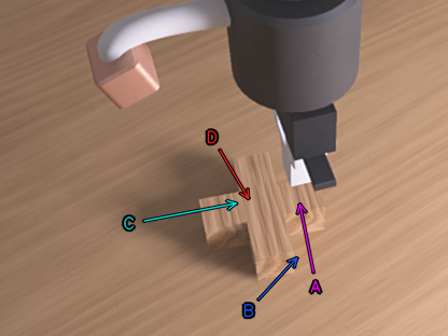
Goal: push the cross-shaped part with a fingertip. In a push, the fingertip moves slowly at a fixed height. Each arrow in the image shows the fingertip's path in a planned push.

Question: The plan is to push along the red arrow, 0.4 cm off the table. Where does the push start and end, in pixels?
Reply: From (219, 149) to (248, 198)

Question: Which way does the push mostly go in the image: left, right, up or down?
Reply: down

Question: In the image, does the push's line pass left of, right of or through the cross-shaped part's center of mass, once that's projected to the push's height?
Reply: Through it

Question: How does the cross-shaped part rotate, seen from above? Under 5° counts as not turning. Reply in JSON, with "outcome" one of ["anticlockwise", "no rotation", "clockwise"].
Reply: {"outcome": "no rotation"}
